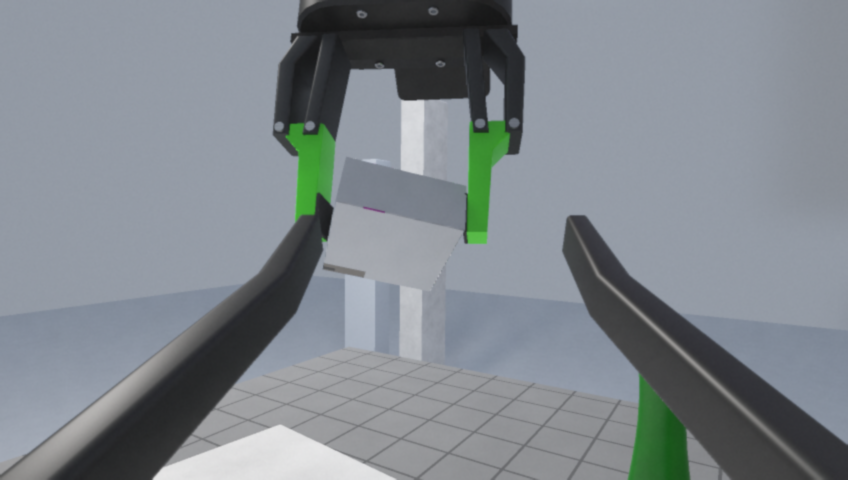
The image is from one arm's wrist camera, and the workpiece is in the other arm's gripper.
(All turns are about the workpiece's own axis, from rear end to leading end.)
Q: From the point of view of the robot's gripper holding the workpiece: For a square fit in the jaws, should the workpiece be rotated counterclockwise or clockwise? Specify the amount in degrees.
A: Clockwise, 19.9 degrees
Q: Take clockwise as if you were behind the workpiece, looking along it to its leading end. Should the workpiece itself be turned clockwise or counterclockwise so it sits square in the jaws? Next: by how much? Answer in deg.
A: Clockwise, 19.9 degrees
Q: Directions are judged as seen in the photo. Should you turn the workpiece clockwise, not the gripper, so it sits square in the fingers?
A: No
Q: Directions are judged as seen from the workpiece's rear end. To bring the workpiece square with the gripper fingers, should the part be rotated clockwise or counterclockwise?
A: Clockwise
